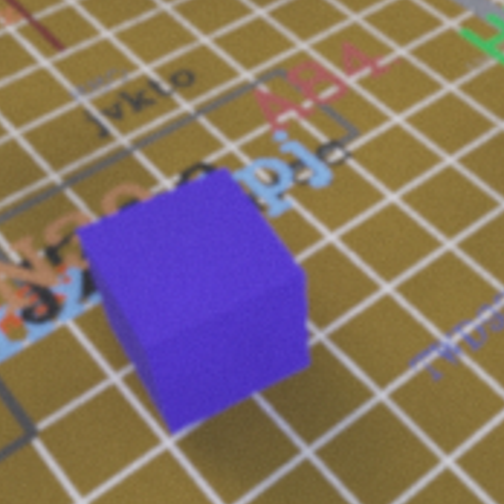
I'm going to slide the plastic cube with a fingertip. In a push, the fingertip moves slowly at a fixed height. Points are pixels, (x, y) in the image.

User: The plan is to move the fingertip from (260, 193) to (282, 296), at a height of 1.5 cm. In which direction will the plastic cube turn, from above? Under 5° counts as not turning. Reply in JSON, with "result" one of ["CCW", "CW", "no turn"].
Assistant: {"result": "CW"}
